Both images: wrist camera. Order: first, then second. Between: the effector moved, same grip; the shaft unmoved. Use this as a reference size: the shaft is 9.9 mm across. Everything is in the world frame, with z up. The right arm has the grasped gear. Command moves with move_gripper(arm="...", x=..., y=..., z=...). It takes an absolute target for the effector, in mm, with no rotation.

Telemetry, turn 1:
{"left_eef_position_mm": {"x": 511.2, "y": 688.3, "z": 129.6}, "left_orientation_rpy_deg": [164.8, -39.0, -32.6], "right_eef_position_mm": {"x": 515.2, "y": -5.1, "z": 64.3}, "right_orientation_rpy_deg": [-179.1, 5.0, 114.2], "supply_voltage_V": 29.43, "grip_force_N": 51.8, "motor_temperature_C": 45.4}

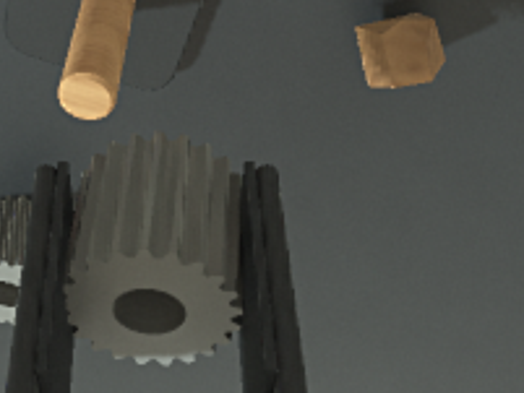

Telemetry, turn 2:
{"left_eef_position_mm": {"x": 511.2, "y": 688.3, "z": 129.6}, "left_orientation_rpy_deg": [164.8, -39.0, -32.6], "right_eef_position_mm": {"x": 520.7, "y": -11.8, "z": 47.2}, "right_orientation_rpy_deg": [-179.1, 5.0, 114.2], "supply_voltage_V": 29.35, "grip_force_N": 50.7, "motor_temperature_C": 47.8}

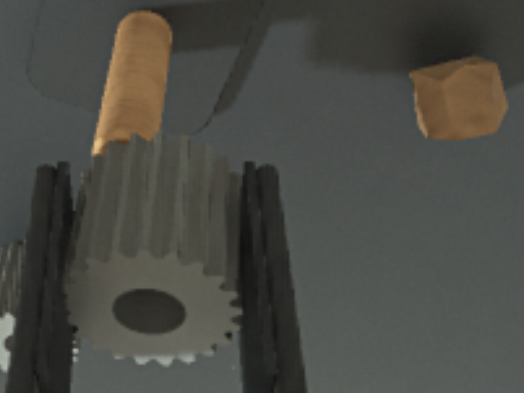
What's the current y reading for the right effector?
-11.8
